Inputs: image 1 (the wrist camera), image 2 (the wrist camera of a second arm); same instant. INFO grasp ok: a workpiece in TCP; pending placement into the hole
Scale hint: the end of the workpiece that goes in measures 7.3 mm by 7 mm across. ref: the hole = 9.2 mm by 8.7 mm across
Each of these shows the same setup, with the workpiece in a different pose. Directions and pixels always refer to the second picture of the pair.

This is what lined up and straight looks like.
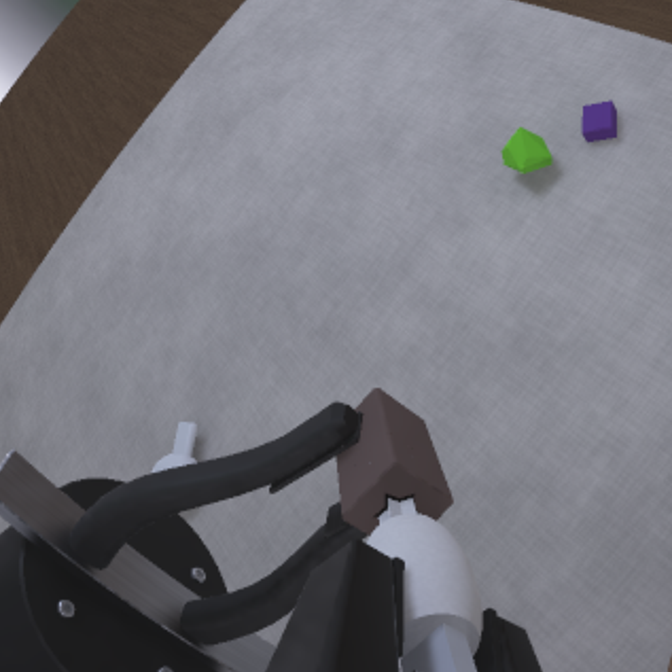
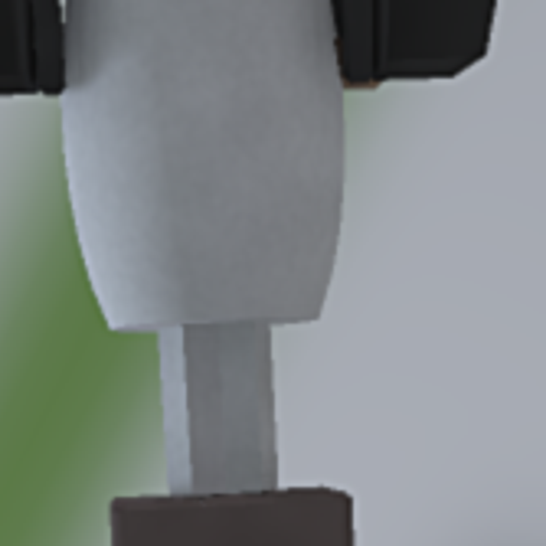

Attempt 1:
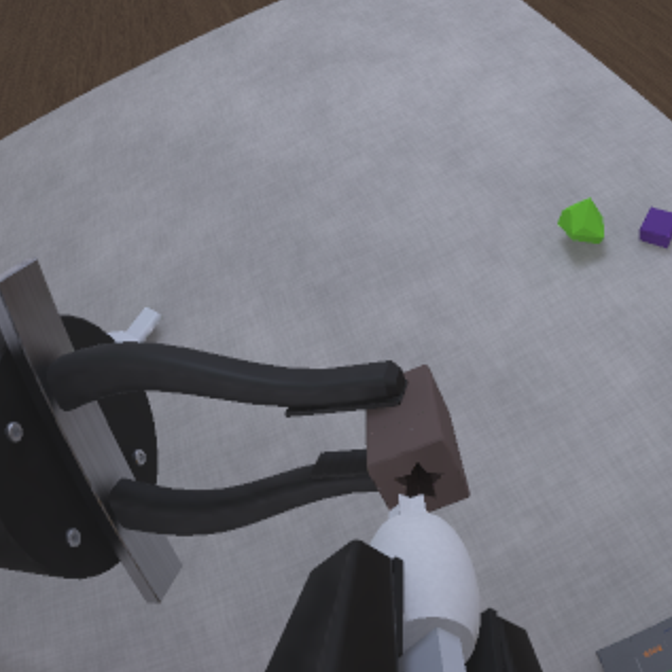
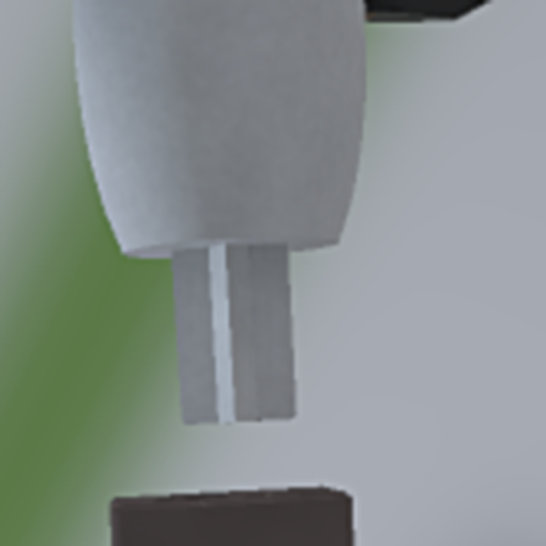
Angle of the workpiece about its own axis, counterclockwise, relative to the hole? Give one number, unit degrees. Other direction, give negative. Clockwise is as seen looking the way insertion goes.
26.4

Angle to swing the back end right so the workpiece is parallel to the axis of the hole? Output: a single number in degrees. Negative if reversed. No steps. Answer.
0.0

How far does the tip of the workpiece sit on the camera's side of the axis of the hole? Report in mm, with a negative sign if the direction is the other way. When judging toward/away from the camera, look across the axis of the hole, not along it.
2.8

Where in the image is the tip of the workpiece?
(241, 421)

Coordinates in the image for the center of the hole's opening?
(224, 494)

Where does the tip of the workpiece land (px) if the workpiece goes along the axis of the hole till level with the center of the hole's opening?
(245, 495)

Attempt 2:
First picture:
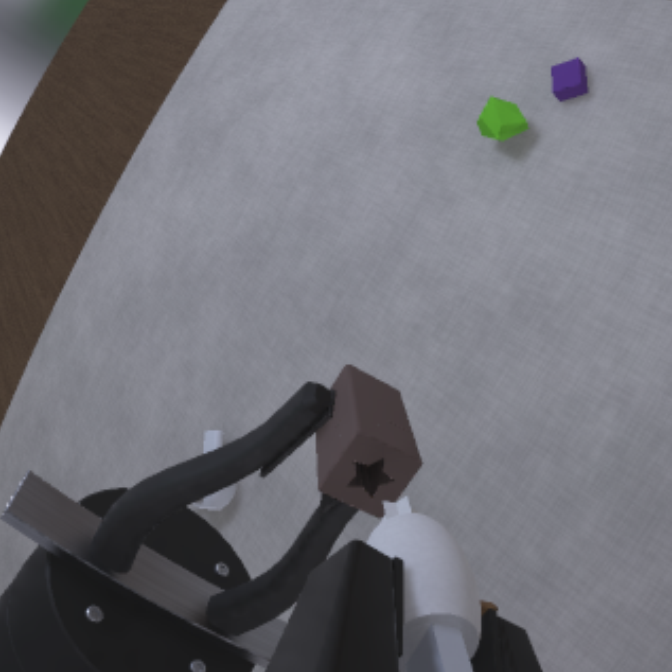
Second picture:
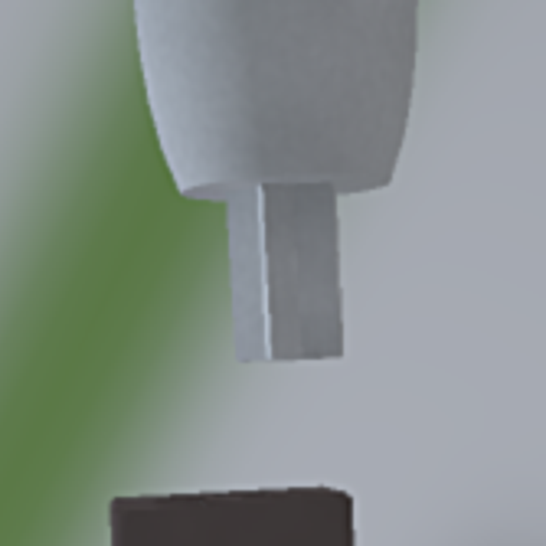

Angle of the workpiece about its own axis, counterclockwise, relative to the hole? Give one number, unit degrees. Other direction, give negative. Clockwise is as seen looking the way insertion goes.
8.3

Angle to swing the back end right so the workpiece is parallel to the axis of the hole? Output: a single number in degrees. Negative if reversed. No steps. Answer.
0.0

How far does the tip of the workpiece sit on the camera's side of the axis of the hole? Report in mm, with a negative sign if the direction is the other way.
-0.5

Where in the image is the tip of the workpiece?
(294, 359)

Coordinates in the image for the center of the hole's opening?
(224, 494)

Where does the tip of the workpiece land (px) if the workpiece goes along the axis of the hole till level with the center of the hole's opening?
(301, 490)

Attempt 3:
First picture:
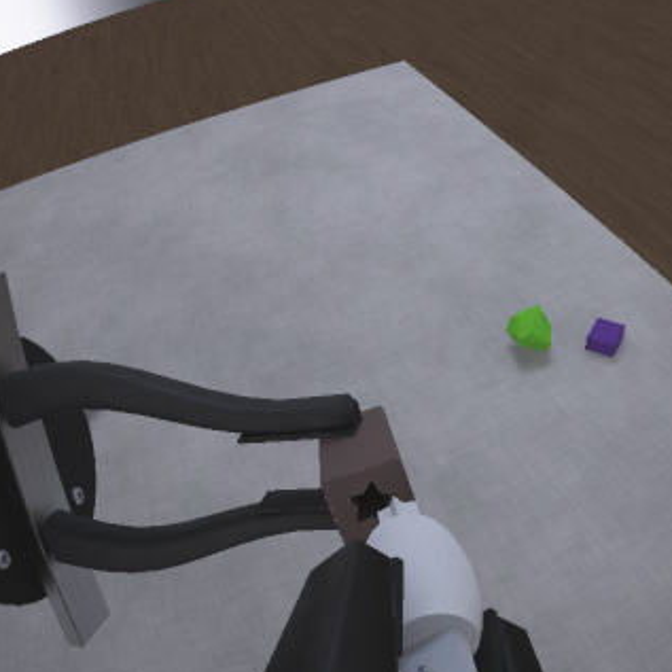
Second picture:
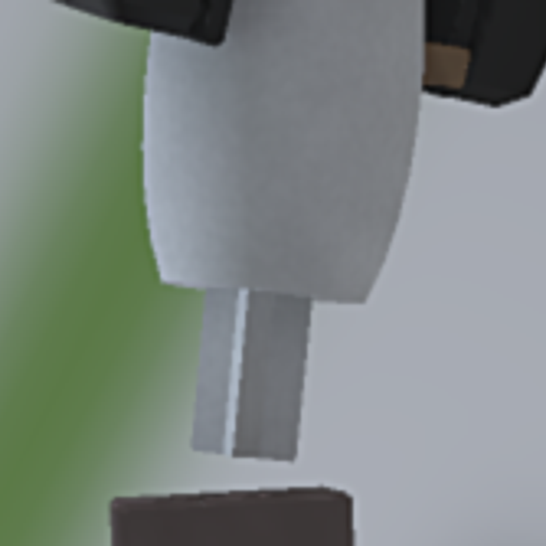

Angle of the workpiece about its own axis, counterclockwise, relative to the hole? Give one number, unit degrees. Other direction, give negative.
16.3

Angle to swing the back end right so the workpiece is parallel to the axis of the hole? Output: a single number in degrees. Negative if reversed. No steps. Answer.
-8.8

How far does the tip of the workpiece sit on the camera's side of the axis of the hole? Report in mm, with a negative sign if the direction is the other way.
-4.3

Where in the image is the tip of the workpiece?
(247, 456)

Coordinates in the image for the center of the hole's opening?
(224, 494)

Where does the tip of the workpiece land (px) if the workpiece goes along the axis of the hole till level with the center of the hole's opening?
(249, 491)
